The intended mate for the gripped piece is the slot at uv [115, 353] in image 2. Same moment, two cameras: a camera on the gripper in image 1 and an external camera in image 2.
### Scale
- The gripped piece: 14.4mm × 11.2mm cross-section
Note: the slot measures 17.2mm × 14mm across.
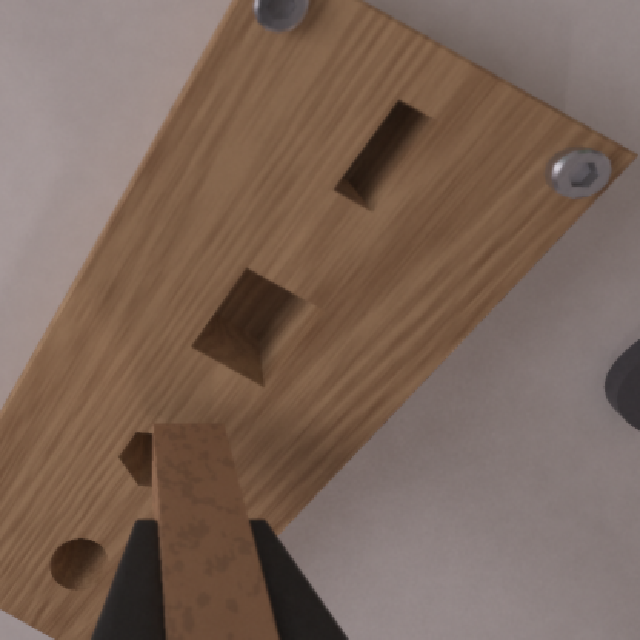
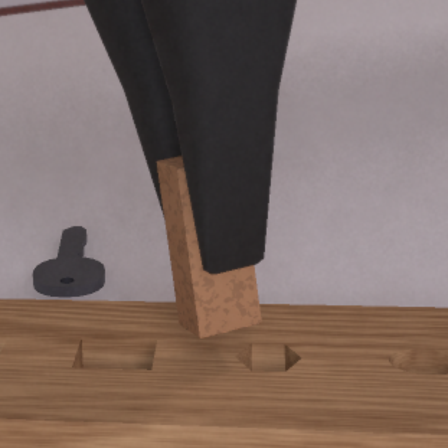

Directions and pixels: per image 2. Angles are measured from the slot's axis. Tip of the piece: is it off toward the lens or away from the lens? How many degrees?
Toward the lens, 8°
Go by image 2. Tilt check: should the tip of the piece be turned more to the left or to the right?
left
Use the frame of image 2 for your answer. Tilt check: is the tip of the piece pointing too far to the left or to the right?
right
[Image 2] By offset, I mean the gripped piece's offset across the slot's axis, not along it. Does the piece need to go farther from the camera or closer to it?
Farther from the camera, by 1.4 mm.
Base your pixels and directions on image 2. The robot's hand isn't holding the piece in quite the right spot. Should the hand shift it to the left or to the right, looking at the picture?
It should shift it to the left.
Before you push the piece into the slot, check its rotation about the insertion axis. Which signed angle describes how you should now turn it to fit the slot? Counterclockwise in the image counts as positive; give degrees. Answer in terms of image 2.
-28°
